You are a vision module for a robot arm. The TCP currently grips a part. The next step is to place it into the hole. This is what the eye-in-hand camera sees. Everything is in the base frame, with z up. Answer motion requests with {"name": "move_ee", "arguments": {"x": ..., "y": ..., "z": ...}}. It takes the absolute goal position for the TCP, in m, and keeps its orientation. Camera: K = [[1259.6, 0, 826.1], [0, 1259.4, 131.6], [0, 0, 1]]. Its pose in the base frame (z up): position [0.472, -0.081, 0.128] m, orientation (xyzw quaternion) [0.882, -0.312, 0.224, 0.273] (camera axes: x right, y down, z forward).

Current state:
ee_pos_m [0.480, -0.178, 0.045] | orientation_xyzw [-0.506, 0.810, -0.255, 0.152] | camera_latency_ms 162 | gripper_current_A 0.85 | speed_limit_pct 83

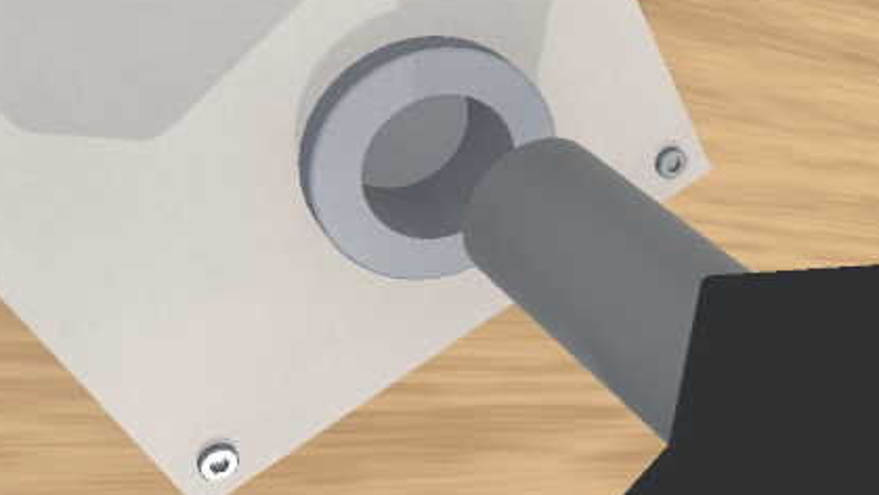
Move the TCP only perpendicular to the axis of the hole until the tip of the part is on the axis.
{"name": "move_ee", "arguments": {"x": 0.475, "y": -0.173, "z": 0.045}}
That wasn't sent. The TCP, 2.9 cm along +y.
{"name": "move_ee", "arguments": {"x": 0.480, "y": -0.149, "z": 0.045}}
